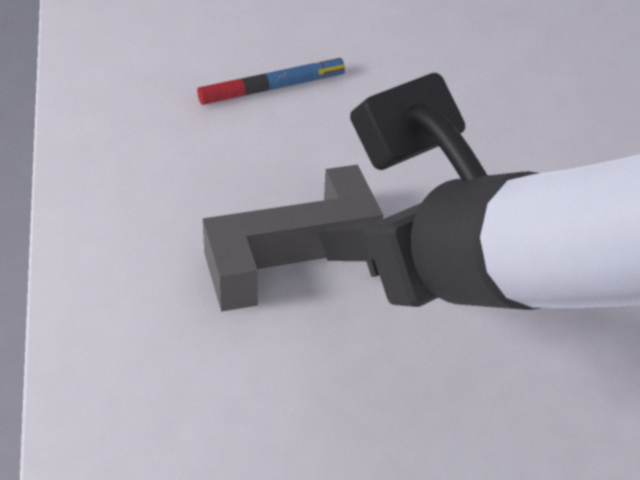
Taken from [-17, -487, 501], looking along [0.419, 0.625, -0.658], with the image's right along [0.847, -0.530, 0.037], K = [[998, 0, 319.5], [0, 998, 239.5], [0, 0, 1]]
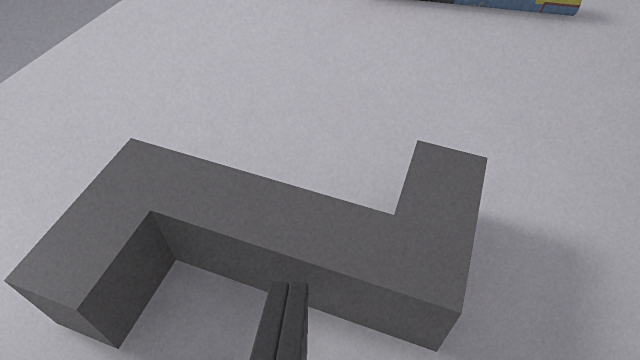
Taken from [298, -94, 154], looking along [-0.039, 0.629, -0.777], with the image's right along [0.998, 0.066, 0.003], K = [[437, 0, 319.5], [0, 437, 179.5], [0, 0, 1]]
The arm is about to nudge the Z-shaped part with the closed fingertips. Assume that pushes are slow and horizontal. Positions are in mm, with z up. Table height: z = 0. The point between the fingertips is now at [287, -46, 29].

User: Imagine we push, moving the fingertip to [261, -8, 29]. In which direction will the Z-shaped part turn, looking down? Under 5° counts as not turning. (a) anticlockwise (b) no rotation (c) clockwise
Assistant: c

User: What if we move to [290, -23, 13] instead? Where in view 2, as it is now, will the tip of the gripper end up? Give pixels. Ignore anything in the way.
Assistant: [307, 275]

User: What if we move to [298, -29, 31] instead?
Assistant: [332, 266]
